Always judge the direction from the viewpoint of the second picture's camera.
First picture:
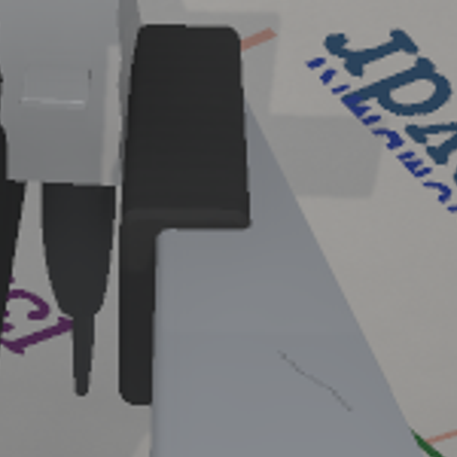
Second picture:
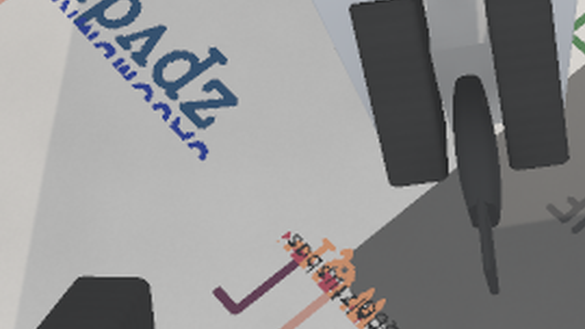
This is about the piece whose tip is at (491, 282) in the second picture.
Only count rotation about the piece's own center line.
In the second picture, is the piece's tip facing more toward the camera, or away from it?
Toward
